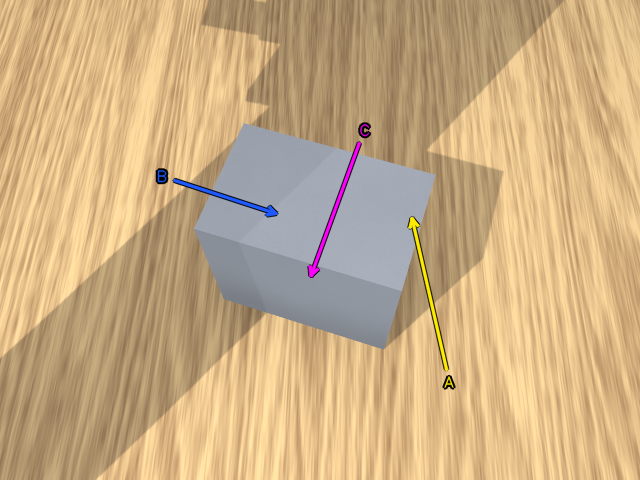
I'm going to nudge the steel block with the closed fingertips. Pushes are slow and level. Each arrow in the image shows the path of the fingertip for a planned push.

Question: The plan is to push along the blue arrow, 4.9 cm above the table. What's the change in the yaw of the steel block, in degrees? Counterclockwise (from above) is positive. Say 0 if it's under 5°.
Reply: 0
